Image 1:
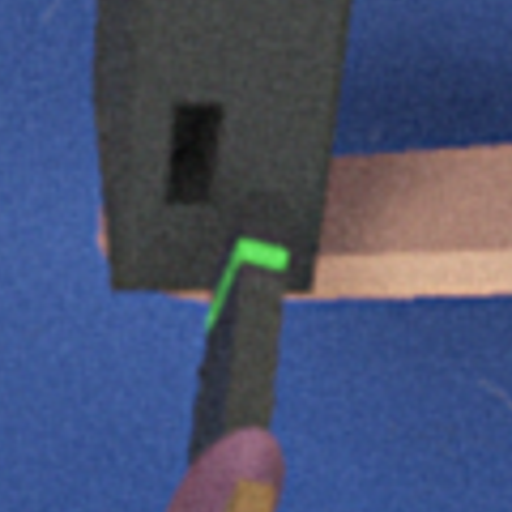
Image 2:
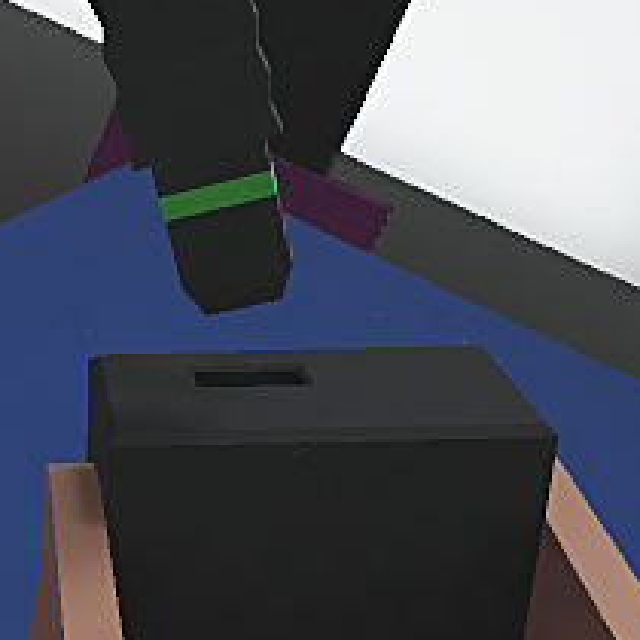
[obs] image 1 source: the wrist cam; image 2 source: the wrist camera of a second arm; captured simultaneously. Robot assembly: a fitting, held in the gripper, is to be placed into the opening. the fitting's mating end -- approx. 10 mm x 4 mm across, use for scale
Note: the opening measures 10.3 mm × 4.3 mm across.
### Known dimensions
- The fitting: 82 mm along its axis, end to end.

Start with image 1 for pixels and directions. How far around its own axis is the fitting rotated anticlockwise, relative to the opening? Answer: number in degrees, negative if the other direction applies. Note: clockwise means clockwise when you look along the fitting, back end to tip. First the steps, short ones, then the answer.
Across its tip, its midline runs from (239, 213) to (268, 221)
Matched to the opening, that would run from (238, 216) to (268, 219)
So it's rolled about 12° clockwise
So: -12
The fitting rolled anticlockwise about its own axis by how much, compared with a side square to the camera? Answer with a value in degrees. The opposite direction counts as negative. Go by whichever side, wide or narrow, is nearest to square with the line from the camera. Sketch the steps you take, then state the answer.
Across its tip, its midline runs from (239, 213) to (268, 221)
Square to the camera, that would run from (238, 216) to (268, 218)
So it's rolled about 13° clockwise
So: -13
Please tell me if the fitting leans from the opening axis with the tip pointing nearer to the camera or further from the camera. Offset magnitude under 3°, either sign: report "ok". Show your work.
Tip at (253, 217)
30 mm back along its center line: (227, 451)
If it were straight, that would be at (290, 378)
The difference has a component of 66.4 px further from the camera
At about 10.34 px/mm, that's 66.4 / 10.34 = 6.4 mm
Its back end leans asin(6.4 / 30) = 12° that way, so its tip points nearer to the camera
So: Nearer
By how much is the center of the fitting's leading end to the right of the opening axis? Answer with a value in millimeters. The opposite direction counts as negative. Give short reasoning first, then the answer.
Tip at (253, 217), opening at (194, 157)
Gap along the axis ≈ 9.3 mm
Pushed straight in, it lands at (244, 175)
Its miss has a component of 45.0 px to the right
Scale that way ≈ 10.69 px/mm
Offset = 45.0 / 10.69 = 4.2 mm
So: 4.2
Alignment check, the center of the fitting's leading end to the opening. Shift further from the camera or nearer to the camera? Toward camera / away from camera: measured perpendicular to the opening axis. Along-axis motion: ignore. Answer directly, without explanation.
Nearer
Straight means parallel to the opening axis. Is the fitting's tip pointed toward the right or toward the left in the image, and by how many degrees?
Toward the right, 12°
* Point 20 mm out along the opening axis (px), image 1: (211, 251)
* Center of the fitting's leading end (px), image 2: (245, 303)
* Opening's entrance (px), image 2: (248, 375)
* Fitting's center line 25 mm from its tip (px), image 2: (179, 30)
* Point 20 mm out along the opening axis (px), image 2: (262, 173)
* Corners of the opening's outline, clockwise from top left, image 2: (192, 367), (297, 365), (306, 382), (199, 385)
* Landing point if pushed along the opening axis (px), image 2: (239, 396)
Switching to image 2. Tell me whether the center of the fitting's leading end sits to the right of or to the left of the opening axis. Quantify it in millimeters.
Left, 0.8 mm
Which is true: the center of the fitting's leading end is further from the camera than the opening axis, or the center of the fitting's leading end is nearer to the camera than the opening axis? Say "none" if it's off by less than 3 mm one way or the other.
Nearer
